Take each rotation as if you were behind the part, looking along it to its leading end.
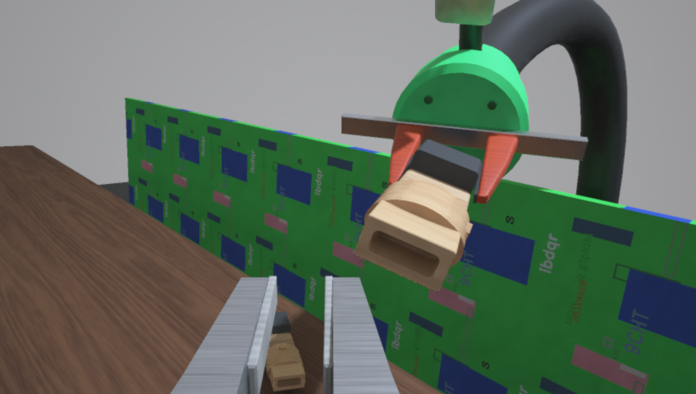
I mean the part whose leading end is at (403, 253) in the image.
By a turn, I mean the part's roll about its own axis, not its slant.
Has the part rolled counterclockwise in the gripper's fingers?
Yes
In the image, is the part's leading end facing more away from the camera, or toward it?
Toward
